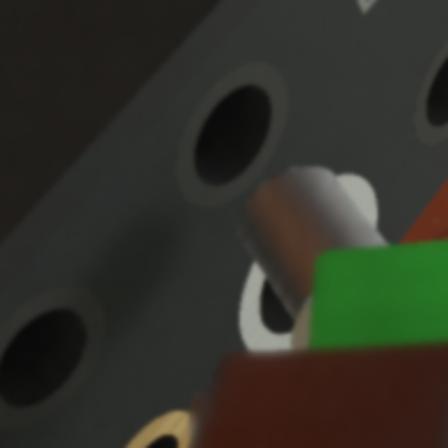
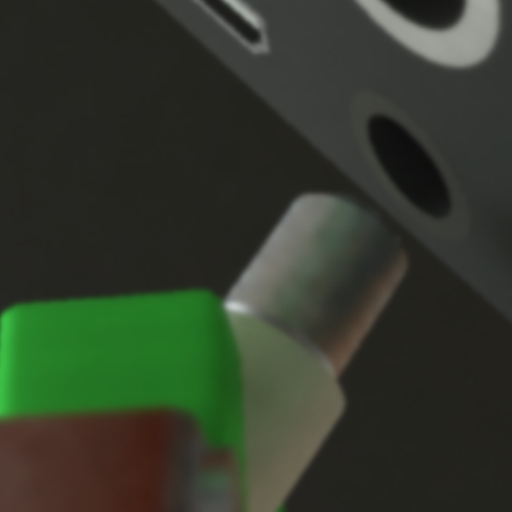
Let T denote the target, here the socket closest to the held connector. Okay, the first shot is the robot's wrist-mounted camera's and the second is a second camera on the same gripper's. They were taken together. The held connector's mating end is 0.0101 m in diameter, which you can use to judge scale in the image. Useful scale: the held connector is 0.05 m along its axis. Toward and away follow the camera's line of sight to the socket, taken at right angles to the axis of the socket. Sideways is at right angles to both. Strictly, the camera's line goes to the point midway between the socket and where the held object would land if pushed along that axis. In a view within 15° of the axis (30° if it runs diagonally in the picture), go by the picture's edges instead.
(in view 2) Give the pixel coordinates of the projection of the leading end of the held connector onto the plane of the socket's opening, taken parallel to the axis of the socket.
(427, 173)
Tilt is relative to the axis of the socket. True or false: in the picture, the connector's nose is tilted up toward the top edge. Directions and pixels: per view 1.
True
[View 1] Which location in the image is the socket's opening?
(233, 135)
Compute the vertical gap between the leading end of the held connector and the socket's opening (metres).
0.0071 m
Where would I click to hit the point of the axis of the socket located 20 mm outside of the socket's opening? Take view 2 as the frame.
(209, 308)
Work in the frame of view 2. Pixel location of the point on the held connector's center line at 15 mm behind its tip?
(256, 373)
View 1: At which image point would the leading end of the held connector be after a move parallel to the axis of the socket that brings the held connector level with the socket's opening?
(222, 162)
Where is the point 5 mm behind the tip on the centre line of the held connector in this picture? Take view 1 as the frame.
(307, 236)
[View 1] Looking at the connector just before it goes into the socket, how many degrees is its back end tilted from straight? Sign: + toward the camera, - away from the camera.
+6°
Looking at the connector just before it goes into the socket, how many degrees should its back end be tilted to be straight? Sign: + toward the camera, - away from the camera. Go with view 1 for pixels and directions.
-6°
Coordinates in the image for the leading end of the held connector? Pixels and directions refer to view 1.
(280, 197)
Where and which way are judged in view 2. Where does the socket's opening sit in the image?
(408, 166)
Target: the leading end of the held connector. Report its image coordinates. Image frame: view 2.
(358, 224)
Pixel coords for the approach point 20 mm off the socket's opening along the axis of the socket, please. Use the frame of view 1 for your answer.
(408, 233)
